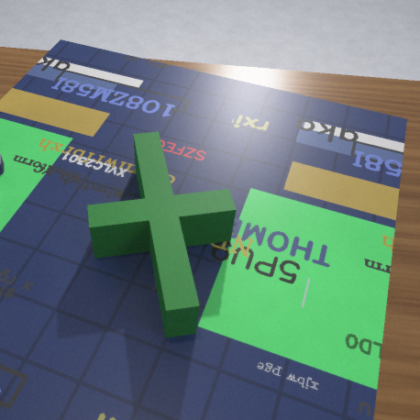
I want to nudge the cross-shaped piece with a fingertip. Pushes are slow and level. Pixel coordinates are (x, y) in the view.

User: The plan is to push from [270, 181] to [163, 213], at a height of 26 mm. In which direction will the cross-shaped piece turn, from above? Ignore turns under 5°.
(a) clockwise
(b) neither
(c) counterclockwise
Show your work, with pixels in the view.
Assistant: In the view, it goes mostly left.
The center of mass is at [161, 223]. Projected to the push's height, it's at [161, 214].
The push's line passes through the center of mass.
Pushing left, through the center of mass, slides it with almost no turn.
Answer: b
